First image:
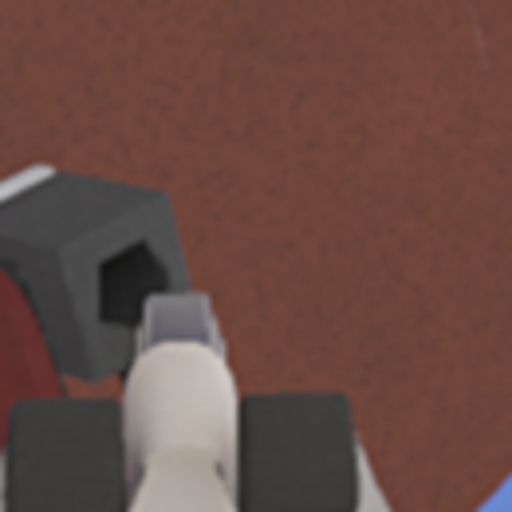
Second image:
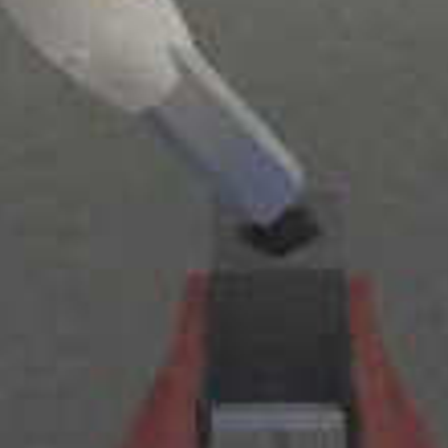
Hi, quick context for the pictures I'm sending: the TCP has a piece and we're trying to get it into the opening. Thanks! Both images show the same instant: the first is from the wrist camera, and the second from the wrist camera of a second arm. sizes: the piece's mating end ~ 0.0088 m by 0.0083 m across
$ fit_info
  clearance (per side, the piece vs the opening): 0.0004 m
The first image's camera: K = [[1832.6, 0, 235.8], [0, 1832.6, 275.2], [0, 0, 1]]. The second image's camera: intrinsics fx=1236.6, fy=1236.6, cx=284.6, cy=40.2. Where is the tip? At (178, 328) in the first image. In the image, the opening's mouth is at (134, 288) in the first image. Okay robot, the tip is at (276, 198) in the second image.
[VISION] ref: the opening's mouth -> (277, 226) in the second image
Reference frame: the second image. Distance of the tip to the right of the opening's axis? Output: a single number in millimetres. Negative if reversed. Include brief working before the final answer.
Tip at (276, 198), opening at (277, 226)
Gap along the axis ≈ 6.1 mm
Pushed straight in, it lands at (276, 244)
Its miss has a component of 1.8 px to the left
Scale that way ≈ 9.21 px/mm
Offset = 1.8 / 9.21 = 0.2 mm
Answer: -0.2
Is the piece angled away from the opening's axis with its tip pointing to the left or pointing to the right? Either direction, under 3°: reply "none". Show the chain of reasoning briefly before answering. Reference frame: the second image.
Tip at (276, 198)
20 mm back along its center line: (149, 63)
If it were straight, that would be at (275, 31)
The difference has a component of 128.6 px to the left
At about 10.12 px/mm, that's 128.6 / 10.12 = 12.7 mm
Its tail end leans asin(12.7 / 20) = 39° that way, so its tip points to the right
Answer: Right
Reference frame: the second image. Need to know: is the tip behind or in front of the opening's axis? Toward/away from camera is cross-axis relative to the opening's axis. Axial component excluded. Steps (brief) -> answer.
The second image: tip at (276, 198), opening at (277, 226)
The first image: tip at (178, 328), opening at (134, 288)
Let g be the gap along the axis, d the offset away from the second image's camera, and s the offset to the right in the second image
s ≈ -0.2 mm
In the second image it looks 2.9 mm out along the axis: 0.8 g + 0.6 d = 2.9
In the first image it looks 5.3 mm out along the axis: 0.65 g - 0.46 d + 0.61 s = 5.3
Solving: g = 6.1 mm, d = -3.2 mm
Answer: In front
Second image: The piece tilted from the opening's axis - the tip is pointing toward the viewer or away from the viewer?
Toward
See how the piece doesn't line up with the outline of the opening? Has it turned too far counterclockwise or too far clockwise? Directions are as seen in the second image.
clockwise
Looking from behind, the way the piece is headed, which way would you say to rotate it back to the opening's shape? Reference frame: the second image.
Counterclockwise.
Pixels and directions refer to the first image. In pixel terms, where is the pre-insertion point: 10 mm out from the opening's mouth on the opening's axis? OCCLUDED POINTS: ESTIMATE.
(198, 305)
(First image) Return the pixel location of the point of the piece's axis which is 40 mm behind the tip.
(182, 502)
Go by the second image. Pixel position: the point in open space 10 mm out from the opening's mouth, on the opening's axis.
(277, 150)
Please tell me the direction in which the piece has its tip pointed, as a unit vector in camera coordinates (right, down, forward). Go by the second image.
[0.63, 0.71, 0.30]
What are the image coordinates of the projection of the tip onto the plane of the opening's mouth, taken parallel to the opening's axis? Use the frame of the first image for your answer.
(140, 317)
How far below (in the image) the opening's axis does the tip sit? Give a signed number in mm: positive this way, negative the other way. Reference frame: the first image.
2.7
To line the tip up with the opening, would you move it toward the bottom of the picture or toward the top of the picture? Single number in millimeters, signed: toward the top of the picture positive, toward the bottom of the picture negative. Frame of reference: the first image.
2.7
